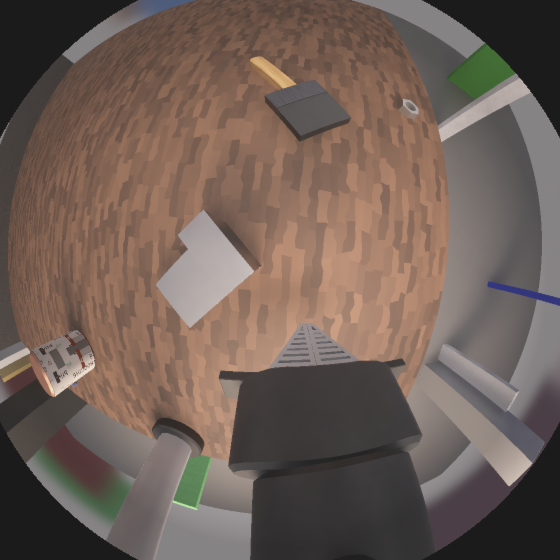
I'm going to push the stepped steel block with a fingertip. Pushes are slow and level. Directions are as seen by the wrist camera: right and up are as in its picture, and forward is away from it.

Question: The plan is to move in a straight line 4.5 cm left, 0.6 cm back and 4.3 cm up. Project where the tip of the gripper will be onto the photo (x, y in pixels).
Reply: [243, 266]

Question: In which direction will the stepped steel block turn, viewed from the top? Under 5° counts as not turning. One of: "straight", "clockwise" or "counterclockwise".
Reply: counterclockwise

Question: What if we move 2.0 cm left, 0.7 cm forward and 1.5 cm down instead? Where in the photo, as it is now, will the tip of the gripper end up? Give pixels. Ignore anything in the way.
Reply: [279, 342]
